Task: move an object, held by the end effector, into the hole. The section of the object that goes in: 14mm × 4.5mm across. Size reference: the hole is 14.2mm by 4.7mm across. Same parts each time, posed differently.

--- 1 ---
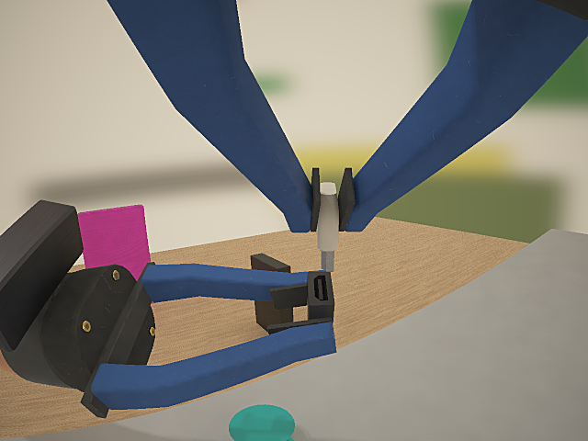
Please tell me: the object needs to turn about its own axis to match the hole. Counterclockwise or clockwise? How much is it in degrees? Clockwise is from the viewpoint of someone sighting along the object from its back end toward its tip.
4° counterclockwise

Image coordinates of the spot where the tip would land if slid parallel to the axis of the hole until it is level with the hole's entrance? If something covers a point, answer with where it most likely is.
[326, 280]

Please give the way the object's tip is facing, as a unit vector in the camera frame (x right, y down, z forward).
[0.03, 0.92, 0.38]

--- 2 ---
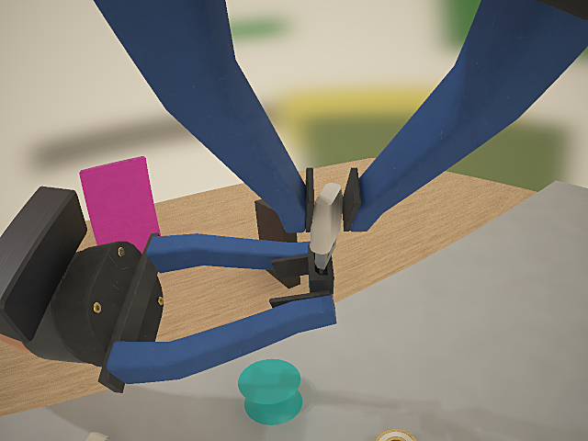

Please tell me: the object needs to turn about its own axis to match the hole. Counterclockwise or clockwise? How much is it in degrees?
23° counterclockwise

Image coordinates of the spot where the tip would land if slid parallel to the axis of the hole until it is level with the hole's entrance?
[324, 260]

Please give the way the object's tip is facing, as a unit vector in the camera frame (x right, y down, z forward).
[0.01, 0.79, 0.61]

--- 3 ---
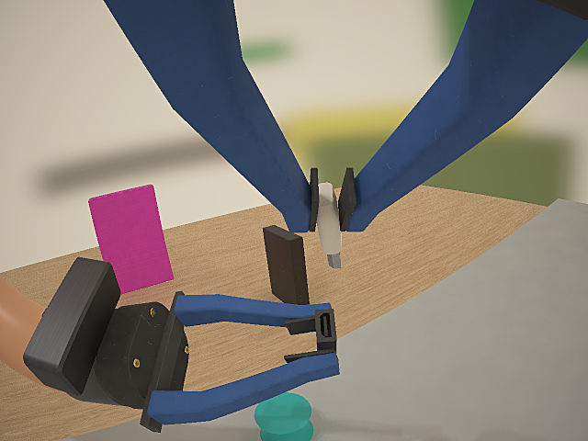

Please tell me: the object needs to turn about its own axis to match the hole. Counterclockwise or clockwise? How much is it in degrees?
4° counterclockwise

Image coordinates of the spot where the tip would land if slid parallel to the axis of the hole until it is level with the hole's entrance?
[334, 319]

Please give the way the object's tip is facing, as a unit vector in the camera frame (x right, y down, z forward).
[0.20, 0.79, 0.59]

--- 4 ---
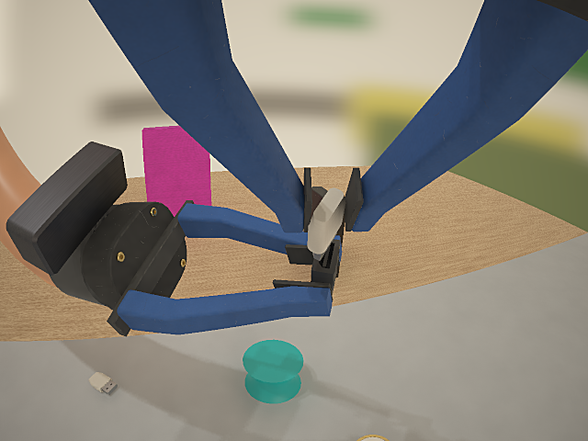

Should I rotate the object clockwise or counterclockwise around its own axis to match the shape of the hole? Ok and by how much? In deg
18° counterclockwise

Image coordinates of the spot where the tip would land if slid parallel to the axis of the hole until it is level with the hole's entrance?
[322, 253]

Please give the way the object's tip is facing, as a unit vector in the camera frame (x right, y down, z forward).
[0.01, 0.53, 0.85]
